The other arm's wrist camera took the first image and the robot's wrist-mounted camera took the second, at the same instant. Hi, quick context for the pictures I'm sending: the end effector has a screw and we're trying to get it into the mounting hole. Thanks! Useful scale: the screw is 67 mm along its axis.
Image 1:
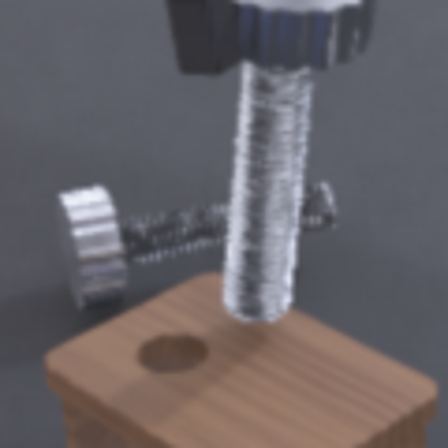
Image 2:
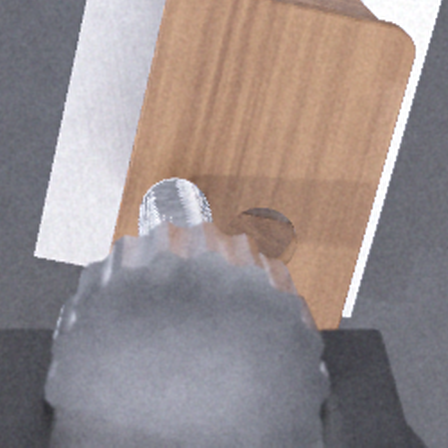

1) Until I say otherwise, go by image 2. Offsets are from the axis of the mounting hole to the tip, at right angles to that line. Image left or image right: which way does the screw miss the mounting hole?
Image left
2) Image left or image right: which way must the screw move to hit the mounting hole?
Image right
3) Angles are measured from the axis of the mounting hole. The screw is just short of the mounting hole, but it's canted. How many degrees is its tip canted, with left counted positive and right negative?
+2°
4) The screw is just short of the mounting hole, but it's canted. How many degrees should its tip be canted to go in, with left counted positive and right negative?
-2°
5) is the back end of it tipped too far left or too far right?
right
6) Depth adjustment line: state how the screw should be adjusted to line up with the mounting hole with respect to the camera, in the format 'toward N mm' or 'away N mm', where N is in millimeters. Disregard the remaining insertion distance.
away 9.8 mm
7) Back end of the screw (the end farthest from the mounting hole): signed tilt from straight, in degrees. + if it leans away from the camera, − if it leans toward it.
-9°
